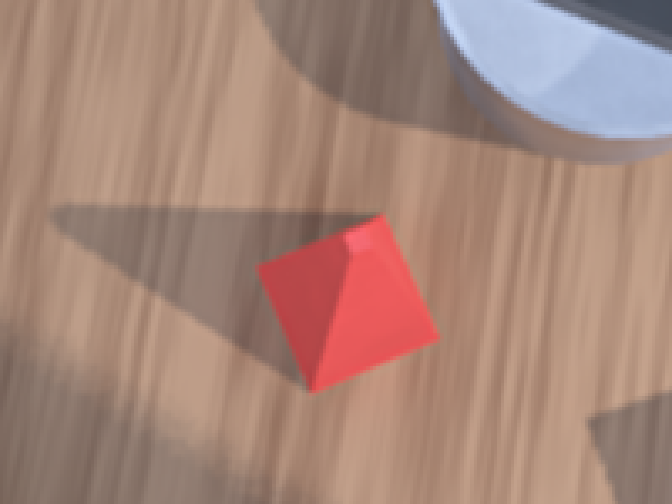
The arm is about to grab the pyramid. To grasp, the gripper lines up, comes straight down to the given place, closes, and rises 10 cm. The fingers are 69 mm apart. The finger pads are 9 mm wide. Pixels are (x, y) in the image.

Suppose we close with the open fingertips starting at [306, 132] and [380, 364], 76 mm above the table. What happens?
It's held firmly, and lifts cleanly.
